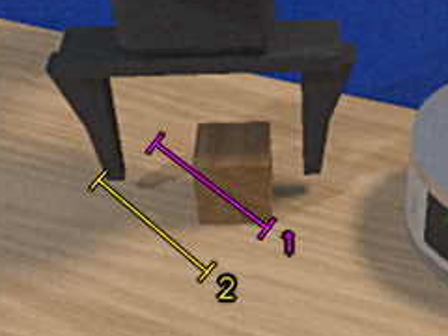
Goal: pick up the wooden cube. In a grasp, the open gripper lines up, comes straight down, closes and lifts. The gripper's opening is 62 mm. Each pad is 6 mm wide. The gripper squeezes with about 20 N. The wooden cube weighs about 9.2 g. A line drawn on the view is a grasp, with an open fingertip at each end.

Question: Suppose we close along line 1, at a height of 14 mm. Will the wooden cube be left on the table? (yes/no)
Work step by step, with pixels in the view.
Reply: Open fingertips: [155, 143] and [267, 228]
Way in: clear.
The fingers overlap it by 11 mm from their tips.
They meet a corner or a slope.
That's too steep for friction to hold.
Answer: yes
